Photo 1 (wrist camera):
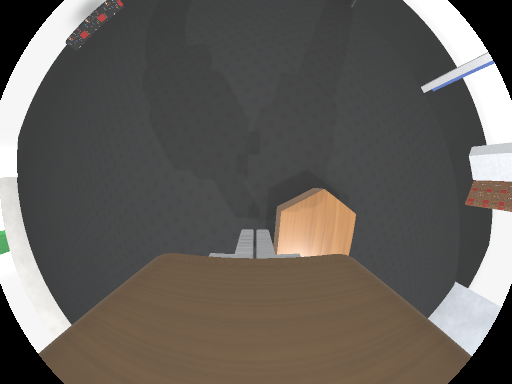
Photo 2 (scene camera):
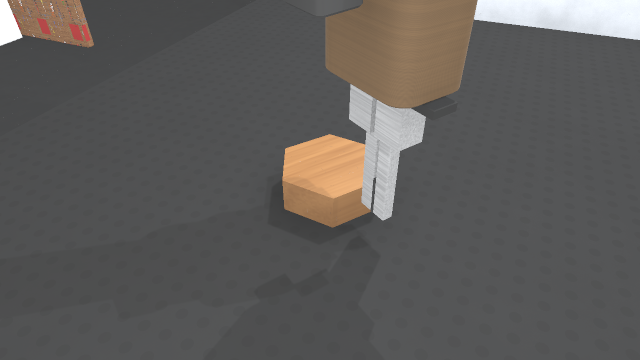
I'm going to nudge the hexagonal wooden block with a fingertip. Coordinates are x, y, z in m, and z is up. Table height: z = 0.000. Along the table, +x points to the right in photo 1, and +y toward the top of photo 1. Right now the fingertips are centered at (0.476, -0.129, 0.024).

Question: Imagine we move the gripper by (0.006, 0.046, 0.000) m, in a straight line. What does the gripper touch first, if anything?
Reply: Nothing

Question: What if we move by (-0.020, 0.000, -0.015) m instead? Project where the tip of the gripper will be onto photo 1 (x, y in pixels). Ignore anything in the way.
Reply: (235, 229)

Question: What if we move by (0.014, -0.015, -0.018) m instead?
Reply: (268, 241)

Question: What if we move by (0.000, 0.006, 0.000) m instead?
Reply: (255, 227)
